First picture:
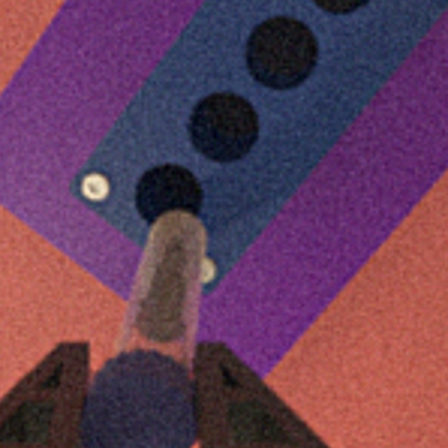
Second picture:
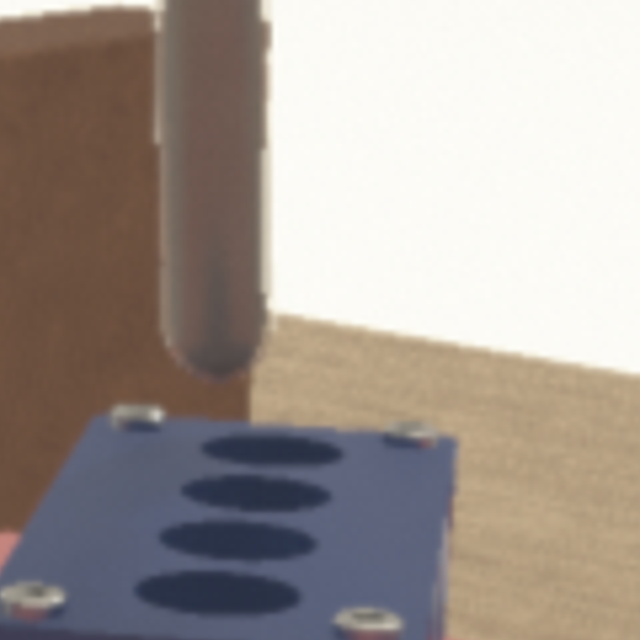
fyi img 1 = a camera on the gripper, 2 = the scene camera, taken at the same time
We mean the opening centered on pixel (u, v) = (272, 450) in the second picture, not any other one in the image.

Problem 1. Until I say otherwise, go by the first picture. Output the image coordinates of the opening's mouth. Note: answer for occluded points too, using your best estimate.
[168, 197]
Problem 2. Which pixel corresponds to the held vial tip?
[179, 233]
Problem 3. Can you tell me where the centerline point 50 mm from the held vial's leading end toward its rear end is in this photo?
[165, 299]
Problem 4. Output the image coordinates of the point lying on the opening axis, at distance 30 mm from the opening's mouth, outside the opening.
[150, 224]
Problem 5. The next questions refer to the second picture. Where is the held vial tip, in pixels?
[219, 379]
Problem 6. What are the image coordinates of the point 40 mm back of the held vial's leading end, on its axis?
[212, 31]
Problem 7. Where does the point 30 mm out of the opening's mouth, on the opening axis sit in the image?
[287, 191]
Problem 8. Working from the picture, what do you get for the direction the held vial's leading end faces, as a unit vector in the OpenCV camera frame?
[0.06, 0.96, 0.29]
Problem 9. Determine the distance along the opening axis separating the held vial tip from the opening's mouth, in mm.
7.3 mm
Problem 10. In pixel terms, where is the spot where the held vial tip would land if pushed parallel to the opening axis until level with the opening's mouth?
[216, 440]
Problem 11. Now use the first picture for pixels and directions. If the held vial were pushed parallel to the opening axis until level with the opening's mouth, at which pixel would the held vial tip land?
[183, 226]
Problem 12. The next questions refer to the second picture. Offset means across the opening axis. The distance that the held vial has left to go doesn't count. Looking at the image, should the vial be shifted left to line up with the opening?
No
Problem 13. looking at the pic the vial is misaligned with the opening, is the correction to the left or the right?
to the right
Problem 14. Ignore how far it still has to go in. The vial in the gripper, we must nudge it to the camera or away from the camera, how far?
To the camera, 3.8 mm.
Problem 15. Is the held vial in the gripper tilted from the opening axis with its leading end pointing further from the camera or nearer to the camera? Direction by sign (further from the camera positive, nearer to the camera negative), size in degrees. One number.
1
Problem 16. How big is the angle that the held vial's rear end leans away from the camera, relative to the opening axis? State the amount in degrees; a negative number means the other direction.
-1
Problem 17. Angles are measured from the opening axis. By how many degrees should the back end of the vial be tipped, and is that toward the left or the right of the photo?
4°, toward the right.
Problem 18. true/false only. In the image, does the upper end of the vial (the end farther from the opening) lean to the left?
true
